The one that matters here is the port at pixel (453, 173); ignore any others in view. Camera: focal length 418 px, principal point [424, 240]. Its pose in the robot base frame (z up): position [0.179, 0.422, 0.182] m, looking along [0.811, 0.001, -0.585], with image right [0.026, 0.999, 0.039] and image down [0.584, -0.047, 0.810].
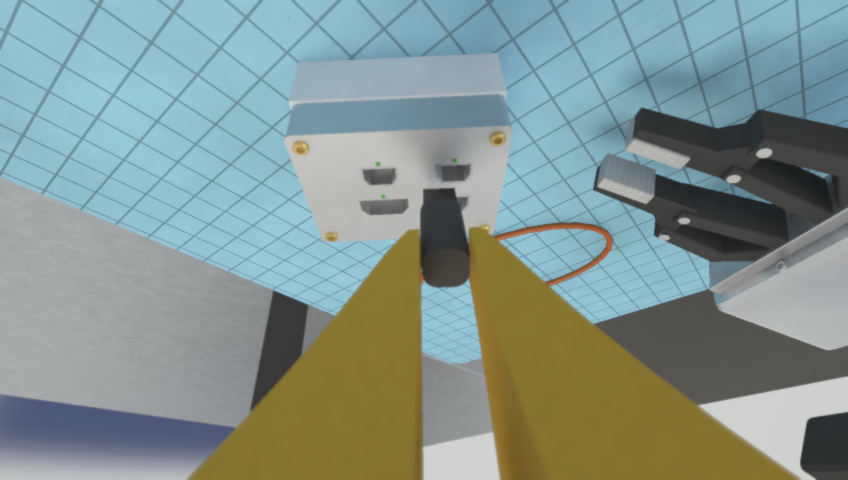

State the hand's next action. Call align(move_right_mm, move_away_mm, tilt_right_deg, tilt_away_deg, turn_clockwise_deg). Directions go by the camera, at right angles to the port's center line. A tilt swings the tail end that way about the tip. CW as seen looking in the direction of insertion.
align(7.1, -2.8, -1, 25, 0)

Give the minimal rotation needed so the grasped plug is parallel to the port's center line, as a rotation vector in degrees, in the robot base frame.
[-1, 25, 0]

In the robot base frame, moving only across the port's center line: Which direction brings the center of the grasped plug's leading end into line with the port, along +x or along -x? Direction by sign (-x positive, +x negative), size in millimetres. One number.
3.4

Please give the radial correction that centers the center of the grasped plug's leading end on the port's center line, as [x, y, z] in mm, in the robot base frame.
[-3.4, 6.8, 0.0]

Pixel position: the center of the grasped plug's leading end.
[438, 197]

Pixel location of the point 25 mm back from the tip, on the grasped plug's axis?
[441, 225]

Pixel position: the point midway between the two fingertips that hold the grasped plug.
[444, 251]

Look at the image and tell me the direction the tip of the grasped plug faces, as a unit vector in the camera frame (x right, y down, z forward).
[-0.01, -0.48, 0.88]

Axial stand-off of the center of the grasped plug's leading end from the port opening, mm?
10.1 mm

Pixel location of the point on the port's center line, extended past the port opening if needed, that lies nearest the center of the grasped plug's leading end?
[455, 191]

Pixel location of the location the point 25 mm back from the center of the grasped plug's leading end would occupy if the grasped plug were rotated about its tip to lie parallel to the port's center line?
[443, 248]

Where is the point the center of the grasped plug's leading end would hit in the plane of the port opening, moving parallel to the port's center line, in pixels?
[437, 179]
